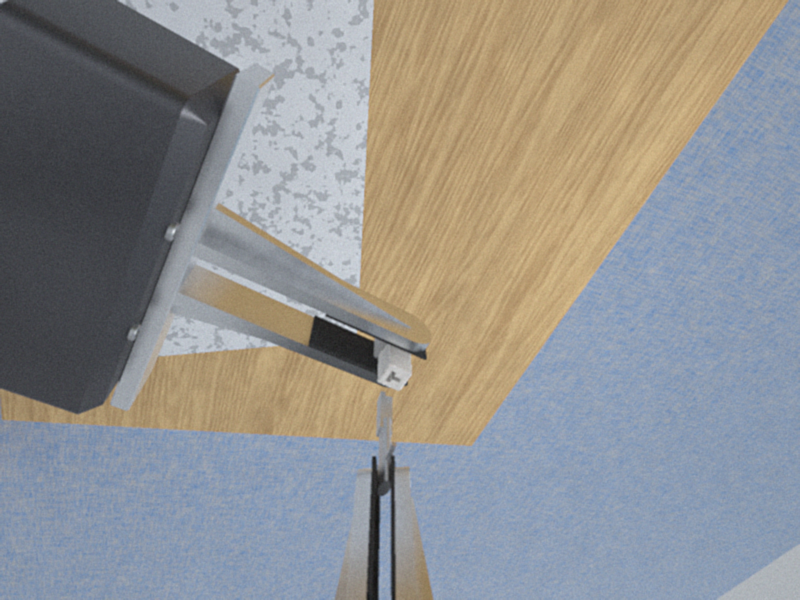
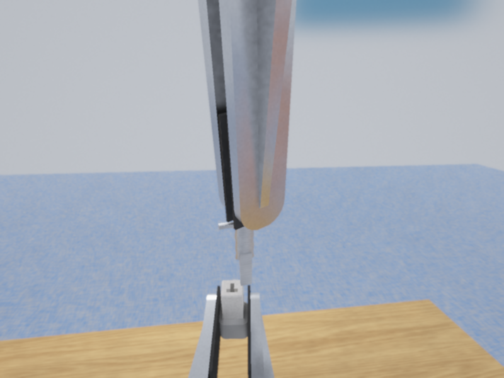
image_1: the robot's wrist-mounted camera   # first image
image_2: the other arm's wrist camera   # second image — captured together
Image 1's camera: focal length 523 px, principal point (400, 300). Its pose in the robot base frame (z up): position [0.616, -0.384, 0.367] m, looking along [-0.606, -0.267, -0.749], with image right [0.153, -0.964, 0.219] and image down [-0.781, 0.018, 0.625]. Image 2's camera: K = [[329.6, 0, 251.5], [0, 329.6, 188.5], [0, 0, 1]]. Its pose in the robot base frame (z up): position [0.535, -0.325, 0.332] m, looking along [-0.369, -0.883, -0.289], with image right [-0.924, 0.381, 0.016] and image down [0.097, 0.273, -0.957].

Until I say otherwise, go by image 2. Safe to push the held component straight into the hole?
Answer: No. Twist the held component 12.1° clockwise, as seen from its tail end. Shift the held component 4.9 mm left and 0.7 mm away from the camera. Then push it straight in.
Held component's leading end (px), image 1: (385, 397)
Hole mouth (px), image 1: (394, 378)
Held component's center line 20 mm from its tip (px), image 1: (384, 447)
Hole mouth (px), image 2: (232, 287)
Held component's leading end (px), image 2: (245, 281)
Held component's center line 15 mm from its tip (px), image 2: (244, 249)
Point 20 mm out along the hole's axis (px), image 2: (229, 246)
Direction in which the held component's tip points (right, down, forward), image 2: [0.00, 0.85, 0.52]
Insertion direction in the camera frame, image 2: [0.02, 0.85, 0.52]
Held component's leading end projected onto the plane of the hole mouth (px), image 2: (245, 288)
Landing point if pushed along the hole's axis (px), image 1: (385, 388)
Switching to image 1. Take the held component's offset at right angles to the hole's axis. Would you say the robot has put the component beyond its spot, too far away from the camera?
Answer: Yes
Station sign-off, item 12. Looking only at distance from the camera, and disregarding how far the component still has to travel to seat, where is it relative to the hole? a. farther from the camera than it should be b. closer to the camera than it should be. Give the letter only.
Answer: a
